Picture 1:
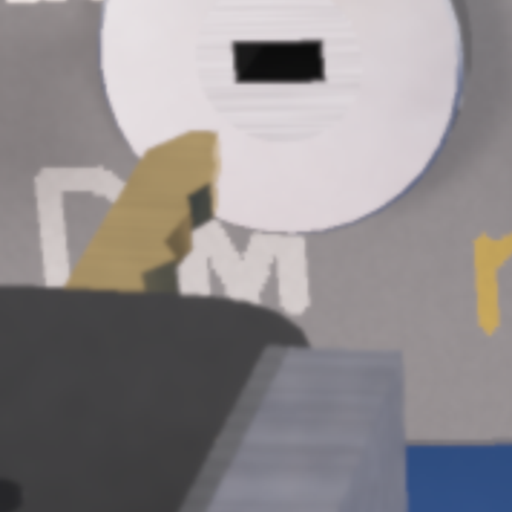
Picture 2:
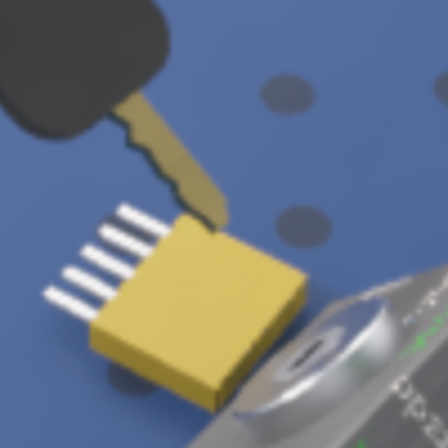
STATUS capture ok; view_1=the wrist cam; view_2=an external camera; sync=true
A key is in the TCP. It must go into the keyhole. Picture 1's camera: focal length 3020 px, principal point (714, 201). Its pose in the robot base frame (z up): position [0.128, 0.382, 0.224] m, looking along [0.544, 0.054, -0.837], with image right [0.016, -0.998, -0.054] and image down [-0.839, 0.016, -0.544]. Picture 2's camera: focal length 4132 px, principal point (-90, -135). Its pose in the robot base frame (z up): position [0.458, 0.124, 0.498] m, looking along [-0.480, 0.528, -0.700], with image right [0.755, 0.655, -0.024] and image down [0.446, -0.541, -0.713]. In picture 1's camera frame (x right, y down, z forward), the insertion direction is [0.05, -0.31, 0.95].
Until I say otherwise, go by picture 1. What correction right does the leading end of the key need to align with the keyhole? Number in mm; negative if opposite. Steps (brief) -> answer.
Tip at (206, 148), keyhole at (278, 61)
Gap along the axis ≈ 21.3 mm
Pushed straight in, it lands at (267, 62)
Its miss has a component of 11.6 px left
Scale that way ≈ 13.76 px/mm
Offset = 11.6 / 13.76 = 0.8 mm
=> 0.8

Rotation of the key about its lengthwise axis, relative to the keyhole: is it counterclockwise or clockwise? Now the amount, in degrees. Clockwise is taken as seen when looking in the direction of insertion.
Clockwise, 2°

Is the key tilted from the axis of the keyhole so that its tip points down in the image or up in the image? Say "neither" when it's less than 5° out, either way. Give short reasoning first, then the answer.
Tip at (206, 148)
30 mm back along its center line: (70, 387)
If it were straight, that would be at (95, 306)
The difference has a component of 84.9 px down in the image
At about 16.73 px/mm, that's 84.9 / 16.73 = 5.1 mm
Its tail end leans asin(5.1 / 30) = 10° that way, so its tip points up in the image
=> Up

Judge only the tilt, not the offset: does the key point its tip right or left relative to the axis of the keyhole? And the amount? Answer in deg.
Right, 4°
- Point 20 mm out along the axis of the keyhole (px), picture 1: (223, 143)
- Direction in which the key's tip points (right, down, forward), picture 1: [0.11, -0.46, 0.88]
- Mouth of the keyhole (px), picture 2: (308, 354)
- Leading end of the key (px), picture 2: (220, 229)
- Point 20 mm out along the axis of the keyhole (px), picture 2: (222, 240)
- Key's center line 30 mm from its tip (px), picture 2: (83, 60)
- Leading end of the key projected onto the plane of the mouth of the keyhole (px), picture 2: (312, 350)

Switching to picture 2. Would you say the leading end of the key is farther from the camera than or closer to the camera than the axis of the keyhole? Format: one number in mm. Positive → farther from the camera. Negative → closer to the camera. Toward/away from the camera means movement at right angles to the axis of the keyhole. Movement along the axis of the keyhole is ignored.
0.4

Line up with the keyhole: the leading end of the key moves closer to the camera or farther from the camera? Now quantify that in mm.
Closer, 0.4 mm
